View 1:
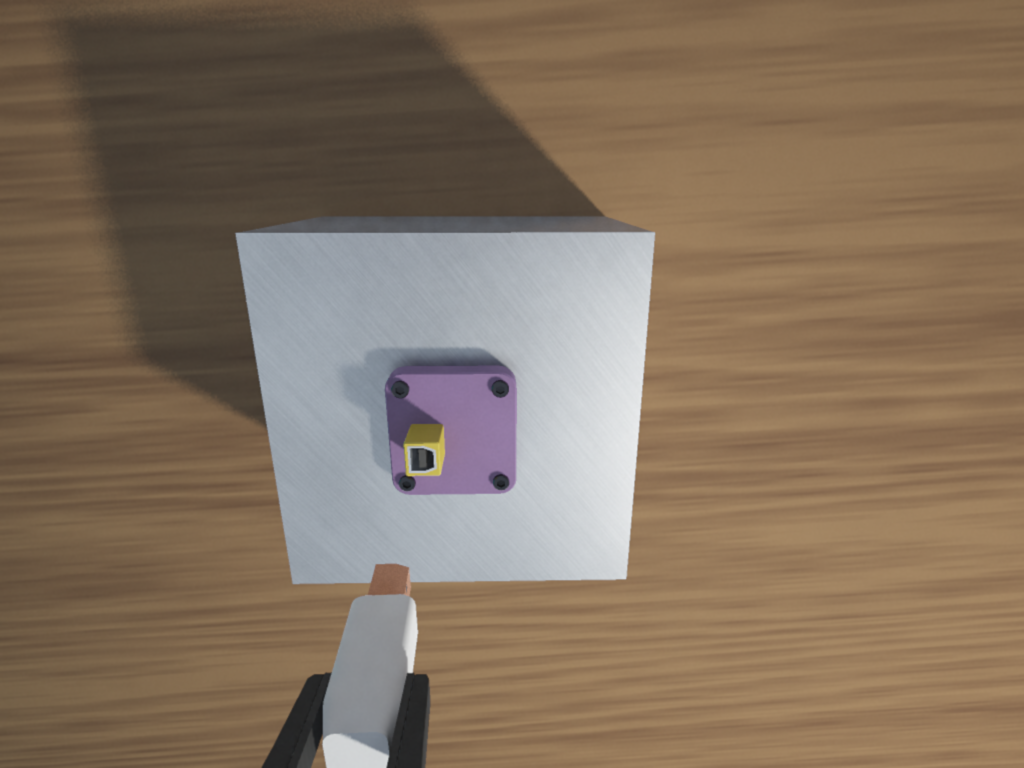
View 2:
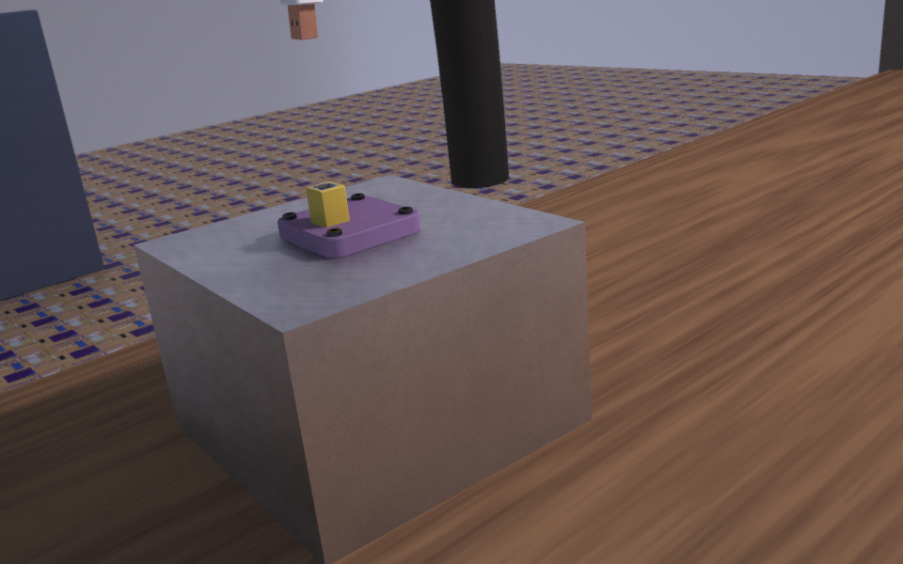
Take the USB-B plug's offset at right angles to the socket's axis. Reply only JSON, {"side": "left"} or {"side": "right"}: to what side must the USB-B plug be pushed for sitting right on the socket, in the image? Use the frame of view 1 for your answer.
{"side": "left"}
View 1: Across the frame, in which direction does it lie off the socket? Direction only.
right
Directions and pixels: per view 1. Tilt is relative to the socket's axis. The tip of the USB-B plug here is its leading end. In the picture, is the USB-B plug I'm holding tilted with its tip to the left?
Yes
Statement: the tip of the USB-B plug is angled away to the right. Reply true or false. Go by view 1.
false
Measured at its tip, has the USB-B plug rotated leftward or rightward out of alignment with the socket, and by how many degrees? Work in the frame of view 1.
Leftward, 2°
